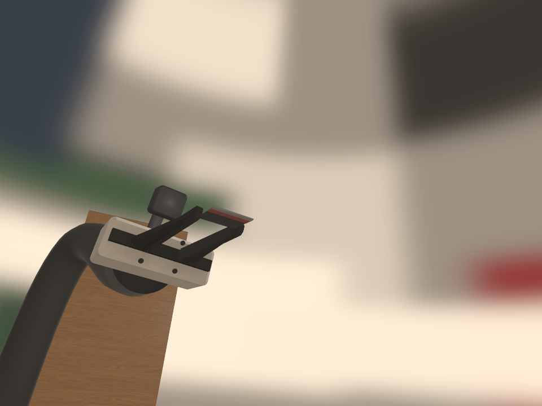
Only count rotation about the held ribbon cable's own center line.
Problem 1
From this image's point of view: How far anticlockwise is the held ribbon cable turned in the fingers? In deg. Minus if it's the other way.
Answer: 4
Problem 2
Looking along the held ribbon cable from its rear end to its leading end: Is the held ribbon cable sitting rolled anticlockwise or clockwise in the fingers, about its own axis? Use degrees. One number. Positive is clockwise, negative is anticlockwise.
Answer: 4
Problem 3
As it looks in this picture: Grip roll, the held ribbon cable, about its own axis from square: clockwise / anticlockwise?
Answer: anticlockwise
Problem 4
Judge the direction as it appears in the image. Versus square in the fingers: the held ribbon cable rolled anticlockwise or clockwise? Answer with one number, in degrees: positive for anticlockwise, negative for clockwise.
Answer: 4
